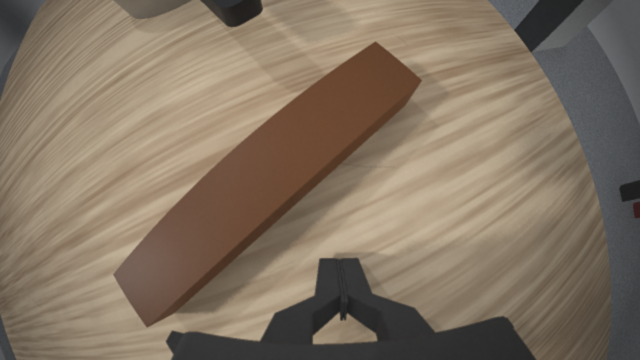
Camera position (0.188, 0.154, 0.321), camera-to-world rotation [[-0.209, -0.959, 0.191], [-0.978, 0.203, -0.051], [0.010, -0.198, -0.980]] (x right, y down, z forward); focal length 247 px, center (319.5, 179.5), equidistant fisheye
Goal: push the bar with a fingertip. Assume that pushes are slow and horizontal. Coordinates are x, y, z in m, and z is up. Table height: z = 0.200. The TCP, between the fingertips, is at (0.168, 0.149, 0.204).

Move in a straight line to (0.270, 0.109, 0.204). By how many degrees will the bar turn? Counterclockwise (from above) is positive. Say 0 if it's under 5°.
17

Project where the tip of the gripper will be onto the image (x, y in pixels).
(365, 69)

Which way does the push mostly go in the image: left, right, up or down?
up
